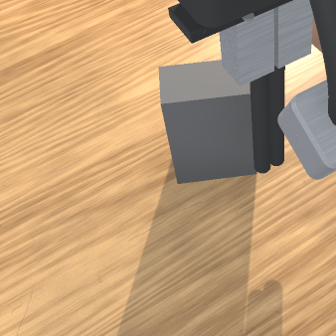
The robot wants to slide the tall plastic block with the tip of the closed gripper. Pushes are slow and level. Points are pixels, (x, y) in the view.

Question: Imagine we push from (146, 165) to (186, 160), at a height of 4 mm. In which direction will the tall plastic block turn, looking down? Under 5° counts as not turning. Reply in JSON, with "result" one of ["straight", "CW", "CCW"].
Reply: {"result": "straight"}
